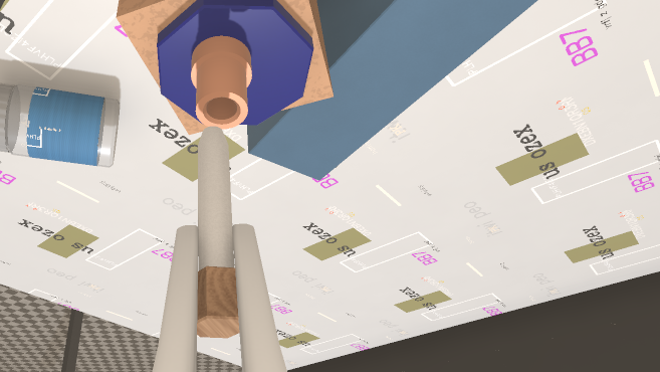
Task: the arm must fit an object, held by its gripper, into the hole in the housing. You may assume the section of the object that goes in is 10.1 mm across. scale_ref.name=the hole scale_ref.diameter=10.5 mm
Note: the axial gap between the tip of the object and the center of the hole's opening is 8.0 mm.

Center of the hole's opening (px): [221, 111]
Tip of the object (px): [212, 133]
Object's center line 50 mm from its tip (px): [216, 266]
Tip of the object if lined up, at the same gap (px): [221, 128]
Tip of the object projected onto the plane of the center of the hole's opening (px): [212, 115]
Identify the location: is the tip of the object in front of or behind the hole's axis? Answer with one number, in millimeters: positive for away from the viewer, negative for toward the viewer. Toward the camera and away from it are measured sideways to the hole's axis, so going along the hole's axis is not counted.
2
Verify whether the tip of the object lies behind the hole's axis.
Yes
